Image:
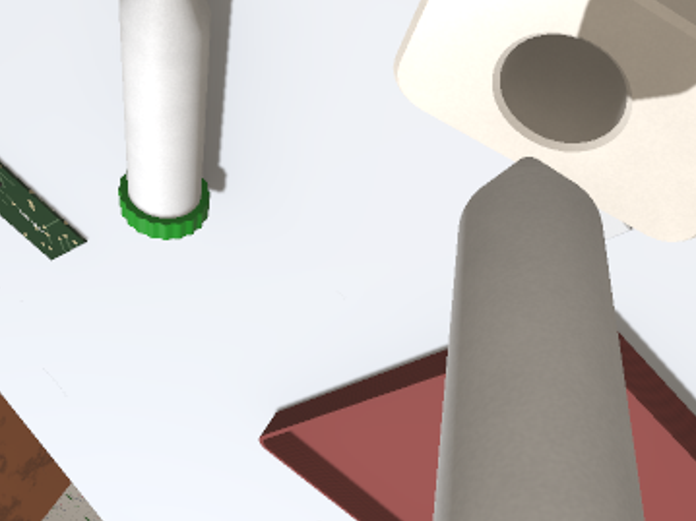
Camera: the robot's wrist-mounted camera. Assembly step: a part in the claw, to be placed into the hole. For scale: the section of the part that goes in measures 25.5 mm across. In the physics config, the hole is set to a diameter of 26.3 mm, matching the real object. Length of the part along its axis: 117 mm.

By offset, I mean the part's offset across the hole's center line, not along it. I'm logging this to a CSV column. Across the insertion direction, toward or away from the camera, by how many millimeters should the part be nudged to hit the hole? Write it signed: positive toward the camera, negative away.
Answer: 6.2

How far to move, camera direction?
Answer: 6.2 mm toward the camera.

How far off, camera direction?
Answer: 6.2 mm too far from the camera.

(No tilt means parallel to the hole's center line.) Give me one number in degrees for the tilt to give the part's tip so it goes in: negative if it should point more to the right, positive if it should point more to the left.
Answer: -10°

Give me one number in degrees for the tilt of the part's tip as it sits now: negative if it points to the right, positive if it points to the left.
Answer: +10°

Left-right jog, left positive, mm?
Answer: -0.9 mm

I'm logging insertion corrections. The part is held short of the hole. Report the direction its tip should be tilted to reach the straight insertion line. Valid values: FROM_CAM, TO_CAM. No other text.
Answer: TO_CAM

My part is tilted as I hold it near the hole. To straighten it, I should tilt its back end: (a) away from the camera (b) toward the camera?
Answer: a
